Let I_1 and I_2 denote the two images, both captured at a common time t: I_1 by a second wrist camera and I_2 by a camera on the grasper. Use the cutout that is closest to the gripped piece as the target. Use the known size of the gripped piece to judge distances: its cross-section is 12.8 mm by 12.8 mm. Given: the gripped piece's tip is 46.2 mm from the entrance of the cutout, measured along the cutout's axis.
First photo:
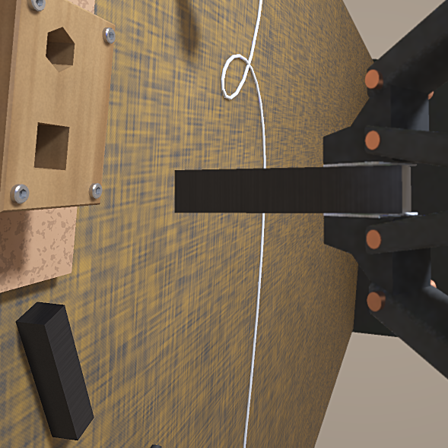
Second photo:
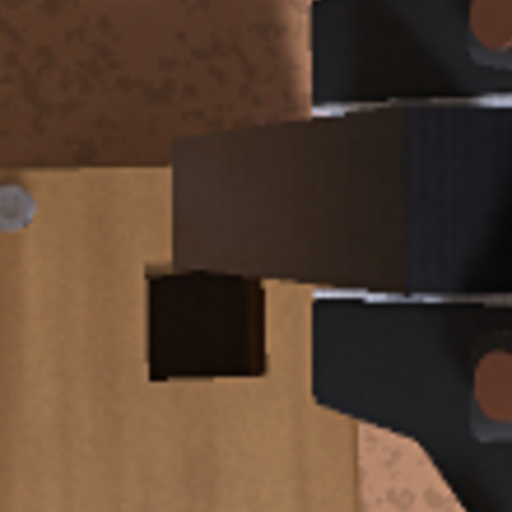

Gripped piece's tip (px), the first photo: (187, 191)
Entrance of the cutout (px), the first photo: (52, 147)
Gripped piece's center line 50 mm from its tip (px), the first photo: (339, 189)
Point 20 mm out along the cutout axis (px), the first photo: (111, 152)
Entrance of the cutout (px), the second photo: (206, 319)
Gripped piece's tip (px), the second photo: (234, 201)
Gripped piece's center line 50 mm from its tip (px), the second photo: (398, 200)
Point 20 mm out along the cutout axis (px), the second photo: (216, 312)
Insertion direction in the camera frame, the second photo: [-0.19, 0.13, 0.97]
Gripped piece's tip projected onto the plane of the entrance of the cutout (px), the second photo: (207, 237)
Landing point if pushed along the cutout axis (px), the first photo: (48, 178)
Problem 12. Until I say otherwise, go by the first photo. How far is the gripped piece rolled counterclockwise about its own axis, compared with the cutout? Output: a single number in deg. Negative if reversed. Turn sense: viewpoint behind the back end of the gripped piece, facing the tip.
-1
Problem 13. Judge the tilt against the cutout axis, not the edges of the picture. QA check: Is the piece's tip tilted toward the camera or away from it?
The tip is tilted 10° away from the camera.
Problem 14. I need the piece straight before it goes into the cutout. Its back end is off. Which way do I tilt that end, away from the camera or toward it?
Away from the camera.
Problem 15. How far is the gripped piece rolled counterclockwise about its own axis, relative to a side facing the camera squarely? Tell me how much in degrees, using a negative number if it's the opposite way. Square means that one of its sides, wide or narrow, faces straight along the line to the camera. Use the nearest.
0
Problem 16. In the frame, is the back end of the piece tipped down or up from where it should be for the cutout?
up
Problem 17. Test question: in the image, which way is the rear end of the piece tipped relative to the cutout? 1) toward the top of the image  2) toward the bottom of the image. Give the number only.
1
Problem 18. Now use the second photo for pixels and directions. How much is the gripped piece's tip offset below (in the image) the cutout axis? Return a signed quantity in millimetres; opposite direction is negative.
-10
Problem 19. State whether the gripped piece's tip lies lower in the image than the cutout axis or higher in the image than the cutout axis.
Higher
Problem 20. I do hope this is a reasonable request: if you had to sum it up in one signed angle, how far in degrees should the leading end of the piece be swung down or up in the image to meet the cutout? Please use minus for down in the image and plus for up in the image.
-5°
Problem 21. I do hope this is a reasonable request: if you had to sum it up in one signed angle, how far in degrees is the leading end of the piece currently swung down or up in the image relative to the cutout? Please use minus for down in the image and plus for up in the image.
+5°
